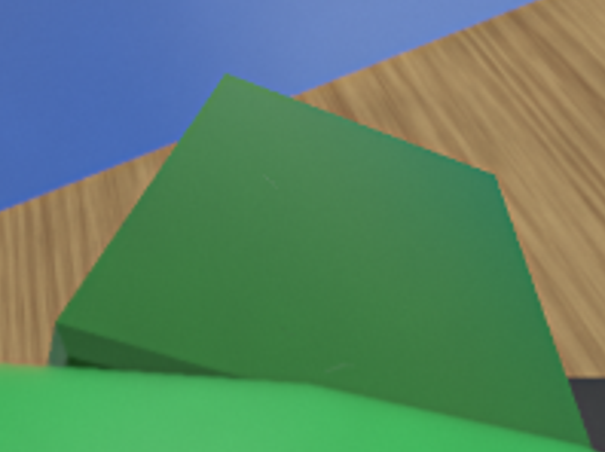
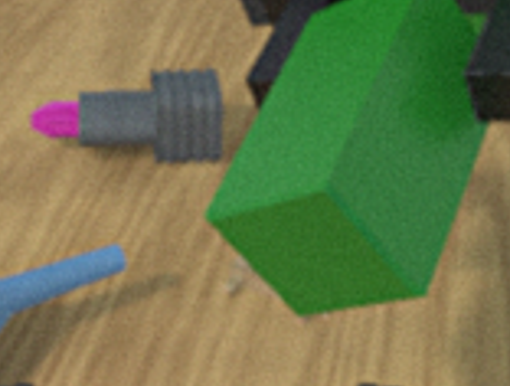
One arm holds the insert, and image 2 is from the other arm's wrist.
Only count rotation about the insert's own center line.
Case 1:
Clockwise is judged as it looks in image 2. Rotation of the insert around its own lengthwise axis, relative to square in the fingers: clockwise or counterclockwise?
counterclockwise
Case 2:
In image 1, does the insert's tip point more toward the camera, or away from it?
away
